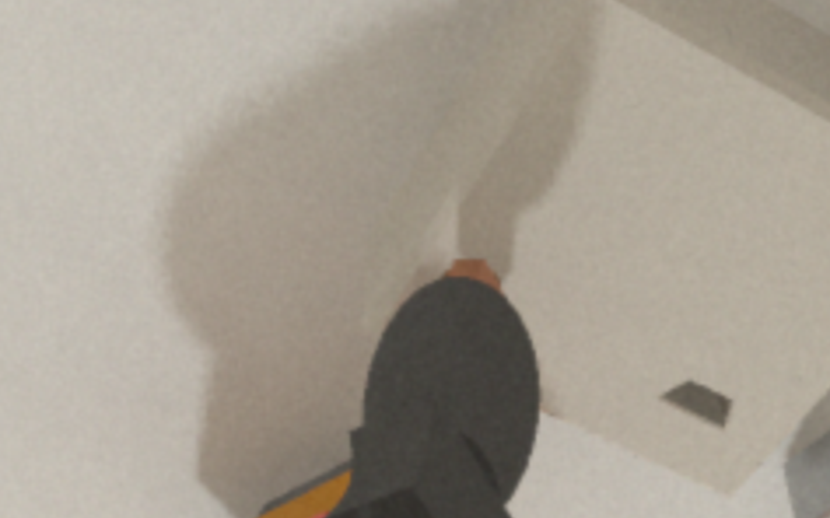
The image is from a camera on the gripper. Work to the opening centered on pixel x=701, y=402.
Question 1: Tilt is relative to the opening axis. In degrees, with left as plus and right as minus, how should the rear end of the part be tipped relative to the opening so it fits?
-8.1°
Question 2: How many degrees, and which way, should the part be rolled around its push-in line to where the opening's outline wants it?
30.1° counterclockwise.
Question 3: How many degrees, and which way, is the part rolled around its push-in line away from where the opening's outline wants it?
30.1° clockwise.
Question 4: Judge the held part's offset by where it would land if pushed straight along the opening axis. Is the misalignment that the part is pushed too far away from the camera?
No
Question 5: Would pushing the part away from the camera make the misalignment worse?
No
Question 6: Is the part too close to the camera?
Yes.
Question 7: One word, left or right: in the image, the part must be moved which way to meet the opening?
right
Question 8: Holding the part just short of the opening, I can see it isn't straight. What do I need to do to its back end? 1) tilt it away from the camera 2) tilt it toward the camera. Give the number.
1
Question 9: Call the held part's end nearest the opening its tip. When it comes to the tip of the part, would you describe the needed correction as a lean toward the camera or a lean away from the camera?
Toward
